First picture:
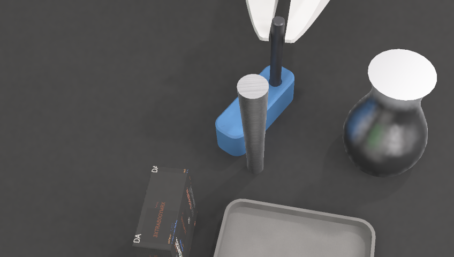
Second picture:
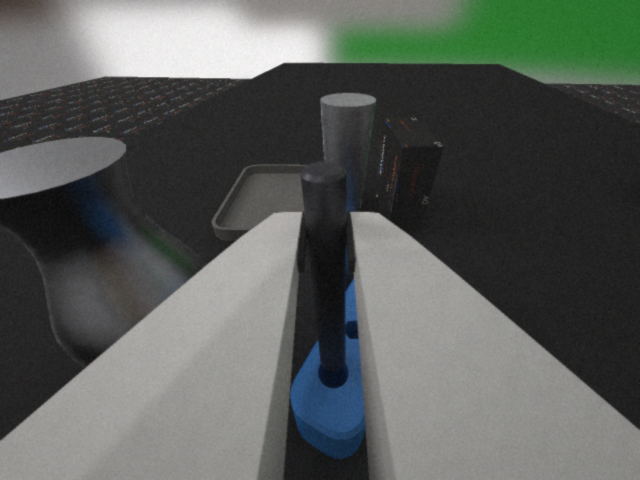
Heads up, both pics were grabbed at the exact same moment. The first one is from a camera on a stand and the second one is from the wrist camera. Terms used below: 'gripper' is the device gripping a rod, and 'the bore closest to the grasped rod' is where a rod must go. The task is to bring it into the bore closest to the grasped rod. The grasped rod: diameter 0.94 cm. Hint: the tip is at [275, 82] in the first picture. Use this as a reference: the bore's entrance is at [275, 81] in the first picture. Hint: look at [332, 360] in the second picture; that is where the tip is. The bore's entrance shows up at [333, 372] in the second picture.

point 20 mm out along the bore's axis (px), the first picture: [275, 65]
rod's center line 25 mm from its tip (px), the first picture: [276, 64]
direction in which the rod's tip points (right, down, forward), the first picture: [0.04, 0.53, 0.85]
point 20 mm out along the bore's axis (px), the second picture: [333, 344]
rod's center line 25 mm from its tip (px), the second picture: [330, 319]
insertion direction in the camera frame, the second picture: [0.01, 0.76, 0.65]
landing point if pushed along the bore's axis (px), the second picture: [332, 362]
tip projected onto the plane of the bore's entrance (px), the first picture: [275, 84]

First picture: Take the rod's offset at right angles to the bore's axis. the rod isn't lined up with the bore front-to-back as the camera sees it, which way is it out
forward, toward the camera

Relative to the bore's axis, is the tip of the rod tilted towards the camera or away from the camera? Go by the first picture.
away

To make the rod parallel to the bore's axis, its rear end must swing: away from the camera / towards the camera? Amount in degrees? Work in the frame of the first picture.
away, 2.7 degrees

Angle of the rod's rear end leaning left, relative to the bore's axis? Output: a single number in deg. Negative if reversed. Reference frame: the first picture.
-1.3

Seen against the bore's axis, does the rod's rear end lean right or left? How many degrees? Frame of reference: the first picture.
right, 1.3 degrees

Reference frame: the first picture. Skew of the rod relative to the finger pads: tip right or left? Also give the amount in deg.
left, 2.3 degrees

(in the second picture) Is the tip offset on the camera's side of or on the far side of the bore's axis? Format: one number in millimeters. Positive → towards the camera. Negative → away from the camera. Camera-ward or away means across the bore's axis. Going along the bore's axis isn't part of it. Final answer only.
-3.4

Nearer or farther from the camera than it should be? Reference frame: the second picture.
farther
